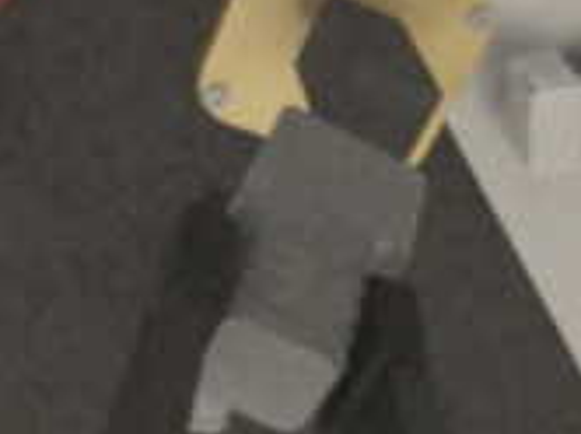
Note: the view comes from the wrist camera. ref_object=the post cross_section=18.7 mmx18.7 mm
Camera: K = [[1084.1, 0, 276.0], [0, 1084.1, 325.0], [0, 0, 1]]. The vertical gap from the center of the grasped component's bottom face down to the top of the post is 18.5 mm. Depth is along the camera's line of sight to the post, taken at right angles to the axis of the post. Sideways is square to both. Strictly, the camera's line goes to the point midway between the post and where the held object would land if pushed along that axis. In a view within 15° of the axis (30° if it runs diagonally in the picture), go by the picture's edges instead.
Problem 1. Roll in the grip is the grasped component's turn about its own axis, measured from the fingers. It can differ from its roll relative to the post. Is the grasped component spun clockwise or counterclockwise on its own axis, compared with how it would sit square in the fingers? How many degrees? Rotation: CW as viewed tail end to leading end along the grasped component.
0 degrees
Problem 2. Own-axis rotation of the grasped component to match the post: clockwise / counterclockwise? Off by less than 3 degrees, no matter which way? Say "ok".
ok
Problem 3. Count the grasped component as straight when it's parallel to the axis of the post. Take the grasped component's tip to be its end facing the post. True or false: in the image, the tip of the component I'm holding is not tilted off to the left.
True
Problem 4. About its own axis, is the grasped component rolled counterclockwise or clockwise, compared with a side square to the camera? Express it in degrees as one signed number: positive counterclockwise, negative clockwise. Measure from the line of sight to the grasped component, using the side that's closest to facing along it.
-10
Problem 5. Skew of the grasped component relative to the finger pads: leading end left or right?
Right
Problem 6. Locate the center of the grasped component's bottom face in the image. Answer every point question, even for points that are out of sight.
(324, 195)
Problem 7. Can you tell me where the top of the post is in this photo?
(381, 119)
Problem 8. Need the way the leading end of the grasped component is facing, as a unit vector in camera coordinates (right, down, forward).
[0.23, -0.65, 0.72]
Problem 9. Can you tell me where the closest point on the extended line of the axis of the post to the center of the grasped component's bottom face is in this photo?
(401, 163)
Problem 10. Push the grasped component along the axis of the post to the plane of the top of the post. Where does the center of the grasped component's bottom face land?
(310, 150)
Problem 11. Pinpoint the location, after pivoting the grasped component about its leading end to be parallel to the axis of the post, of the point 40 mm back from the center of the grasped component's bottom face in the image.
(363, 319)
